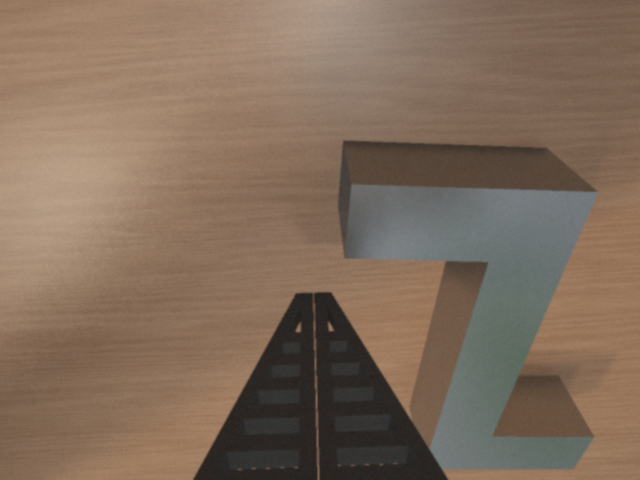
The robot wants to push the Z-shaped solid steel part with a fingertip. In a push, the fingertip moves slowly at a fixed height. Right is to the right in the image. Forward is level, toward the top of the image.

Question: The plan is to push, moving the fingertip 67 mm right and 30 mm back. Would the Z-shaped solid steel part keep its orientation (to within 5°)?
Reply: Yes.

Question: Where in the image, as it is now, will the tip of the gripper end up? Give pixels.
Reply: (525, 366)

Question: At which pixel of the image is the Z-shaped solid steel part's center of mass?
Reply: (476, 330)

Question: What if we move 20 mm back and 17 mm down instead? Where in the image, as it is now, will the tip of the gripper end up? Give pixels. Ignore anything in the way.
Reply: (313, 310)

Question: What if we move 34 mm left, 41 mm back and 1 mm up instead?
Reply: (209, 399)
